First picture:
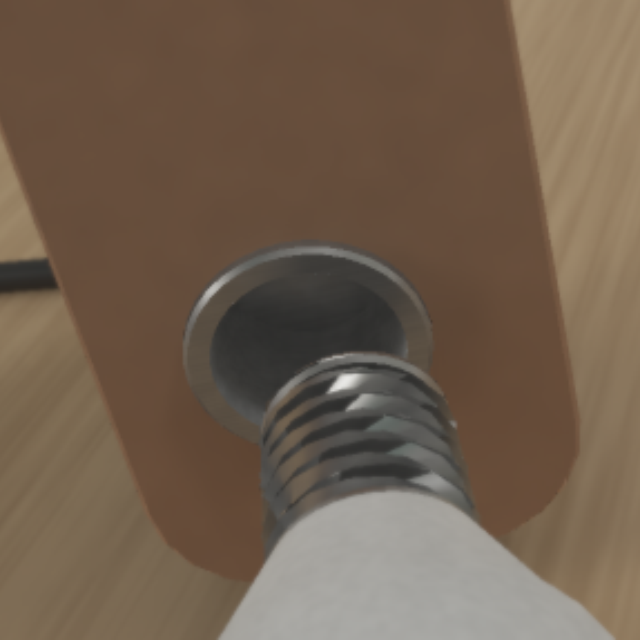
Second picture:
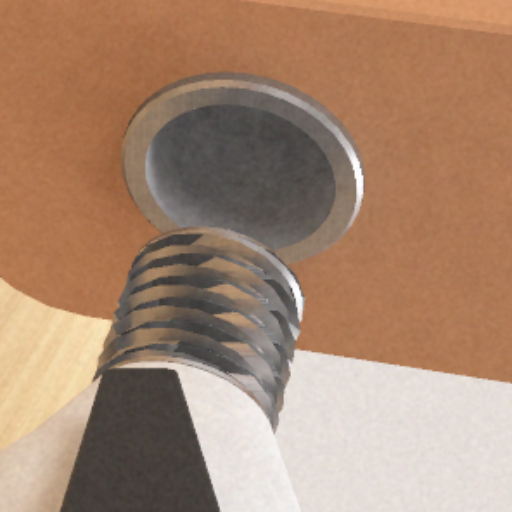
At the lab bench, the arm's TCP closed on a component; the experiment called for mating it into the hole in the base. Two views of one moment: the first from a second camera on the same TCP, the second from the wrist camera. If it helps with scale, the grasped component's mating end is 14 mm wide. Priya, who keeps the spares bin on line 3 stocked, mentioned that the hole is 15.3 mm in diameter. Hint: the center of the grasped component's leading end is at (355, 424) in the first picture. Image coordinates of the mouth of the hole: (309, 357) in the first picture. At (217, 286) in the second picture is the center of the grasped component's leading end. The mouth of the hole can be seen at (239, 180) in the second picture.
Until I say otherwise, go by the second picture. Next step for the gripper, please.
Tilt the component's tail end 2.4 deg to the near side, pivoting on its leading end. Shift the component 3 mm to the near side. Then push it straight in.

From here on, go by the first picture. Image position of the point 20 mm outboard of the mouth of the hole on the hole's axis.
(316, 552)

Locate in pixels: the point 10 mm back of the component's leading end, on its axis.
(371, 530)

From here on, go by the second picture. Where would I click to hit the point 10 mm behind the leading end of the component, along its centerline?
(189, 385)

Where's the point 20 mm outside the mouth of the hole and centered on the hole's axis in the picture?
(191, 364)

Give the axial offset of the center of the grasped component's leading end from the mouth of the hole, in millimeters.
9

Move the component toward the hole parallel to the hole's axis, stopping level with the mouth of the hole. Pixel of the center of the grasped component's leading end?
(237, 209)

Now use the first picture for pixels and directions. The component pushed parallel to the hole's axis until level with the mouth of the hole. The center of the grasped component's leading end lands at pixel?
(349, 349)
